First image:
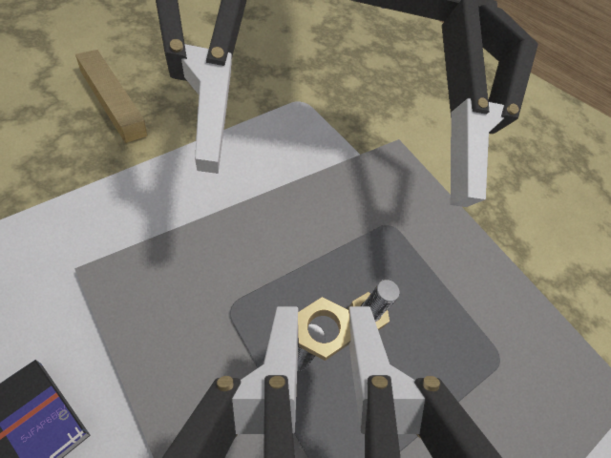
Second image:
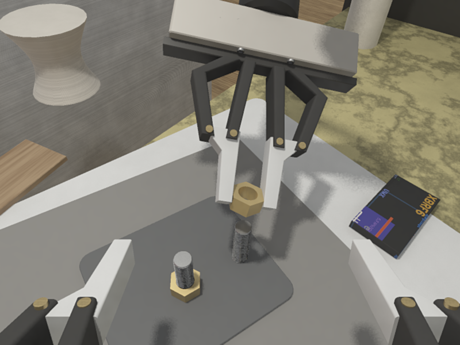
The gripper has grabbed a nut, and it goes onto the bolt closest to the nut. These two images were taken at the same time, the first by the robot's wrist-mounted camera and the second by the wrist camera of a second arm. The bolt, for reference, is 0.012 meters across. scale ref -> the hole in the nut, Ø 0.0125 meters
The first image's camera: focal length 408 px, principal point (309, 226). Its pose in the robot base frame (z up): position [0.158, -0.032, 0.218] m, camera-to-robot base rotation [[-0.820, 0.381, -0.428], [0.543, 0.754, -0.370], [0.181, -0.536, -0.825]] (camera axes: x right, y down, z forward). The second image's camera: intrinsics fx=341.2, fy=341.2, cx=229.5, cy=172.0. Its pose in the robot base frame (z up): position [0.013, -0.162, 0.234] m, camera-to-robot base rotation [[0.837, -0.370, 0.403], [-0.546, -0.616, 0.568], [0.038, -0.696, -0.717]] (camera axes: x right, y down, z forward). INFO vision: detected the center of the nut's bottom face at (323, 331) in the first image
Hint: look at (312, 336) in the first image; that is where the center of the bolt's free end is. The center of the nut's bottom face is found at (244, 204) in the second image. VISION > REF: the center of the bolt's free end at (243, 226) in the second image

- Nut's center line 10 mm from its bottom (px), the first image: (323, 326)
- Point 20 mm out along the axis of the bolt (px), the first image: (322, 320)
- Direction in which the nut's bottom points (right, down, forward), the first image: [0.00, 0.43, 0.90]
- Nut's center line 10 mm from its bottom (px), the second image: (247, 193)
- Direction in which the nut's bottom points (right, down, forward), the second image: [-0.22, 0.77, 0.60]
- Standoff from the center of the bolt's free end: 0.0184 m
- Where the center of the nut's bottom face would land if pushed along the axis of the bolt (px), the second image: (242, 222)
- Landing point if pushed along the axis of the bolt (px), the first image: (314, 345)
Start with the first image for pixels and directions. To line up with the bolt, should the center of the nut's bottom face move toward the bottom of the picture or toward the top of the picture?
Up
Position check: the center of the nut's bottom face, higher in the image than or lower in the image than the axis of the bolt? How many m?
0.0039 m lower
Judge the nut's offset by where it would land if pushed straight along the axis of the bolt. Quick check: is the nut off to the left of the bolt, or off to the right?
It's off to the right.
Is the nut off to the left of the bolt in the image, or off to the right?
It's off to the right.
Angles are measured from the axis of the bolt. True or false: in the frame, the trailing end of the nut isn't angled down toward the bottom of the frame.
False
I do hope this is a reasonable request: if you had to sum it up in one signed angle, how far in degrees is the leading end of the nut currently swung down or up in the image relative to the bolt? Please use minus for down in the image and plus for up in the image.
+8°
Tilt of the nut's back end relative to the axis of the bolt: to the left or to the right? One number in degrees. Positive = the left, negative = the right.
10
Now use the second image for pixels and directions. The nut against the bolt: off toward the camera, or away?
away
